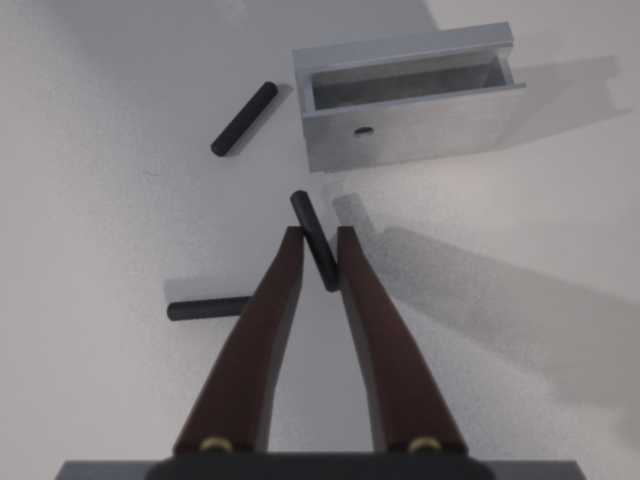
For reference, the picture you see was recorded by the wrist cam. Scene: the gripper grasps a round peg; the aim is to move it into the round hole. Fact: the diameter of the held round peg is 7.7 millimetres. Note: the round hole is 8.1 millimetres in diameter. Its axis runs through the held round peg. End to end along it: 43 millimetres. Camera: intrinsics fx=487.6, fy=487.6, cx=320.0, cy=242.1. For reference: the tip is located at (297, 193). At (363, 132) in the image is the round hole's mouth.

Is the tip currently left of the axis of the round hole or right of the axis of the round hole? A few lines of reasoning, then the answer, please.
Tip at (297, 193), round hole at (363, 132)
Gap along the axis ≈ 13.8 mm
Pushed straight in, it lands at (293, 163)
Its miss has a component of 73.8 px left
Scale that way ≈ 2.5 px/mm
Offset = 73.8 / 2.5 = 29.5 mm
So: left
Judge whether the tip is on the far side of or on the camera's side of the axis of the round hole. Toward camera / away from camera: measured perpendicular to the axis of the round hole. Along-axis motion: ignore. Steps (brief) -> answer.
Tip at (297, 193), round hole at (363, 132)
Gap along the axis ≈ 13.8 mm
Pushed straight in, it lands at (293, 163)
Its miss has a component of 19.2 px away from the camera
Scale that way ≈ 1.25 px/mm
Offset = 19.2 / 1.25 = 15.4 mm
So: far side
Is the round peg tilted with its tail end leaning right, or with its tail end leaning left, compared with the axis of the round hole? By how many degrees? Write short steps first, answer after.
Tip at (297, 193)
30 mm back along its center line: (324, 258)
If it were straight, that would be at (306, 263)
The difference has a component of 18.4 px right
At about 2.57 px/mm, that's 18.4 / 2.57 = 7.2 mm
Its tail end leans asin(7.2 / 30) = 14° that way, so its tip points left
So: right, 14°
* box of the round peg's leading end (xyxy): [291, 190, 303, 196]
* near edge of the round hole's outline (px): (363, 127)
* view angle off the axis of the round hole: 60°
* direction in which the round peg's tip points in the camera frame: [-0.36, -0.88, 0.31]
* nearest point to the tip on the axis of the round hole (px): (369, 164)
